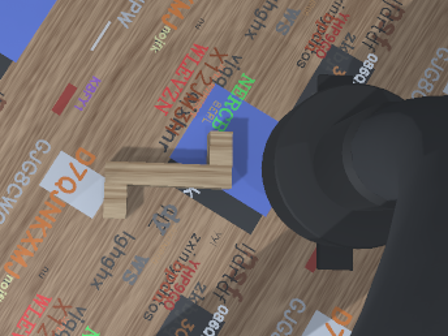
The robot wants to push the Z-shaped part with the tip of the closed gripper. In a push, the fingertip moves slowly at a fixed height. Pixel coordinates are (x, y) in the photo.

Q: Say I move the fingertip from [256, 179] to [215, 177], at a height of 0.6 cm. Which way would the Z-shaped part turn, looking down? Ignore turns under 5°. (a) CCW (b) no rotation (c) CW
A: b
